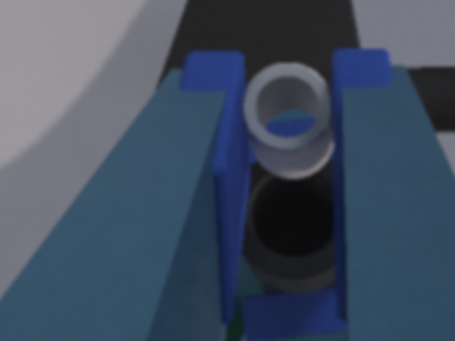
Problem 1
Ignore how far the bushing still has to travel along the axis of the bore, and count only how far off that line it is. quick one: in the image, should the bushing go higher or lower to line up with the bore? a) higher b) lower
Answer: b

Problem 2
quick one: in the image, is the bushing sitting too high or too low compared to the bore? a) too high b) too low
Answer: a
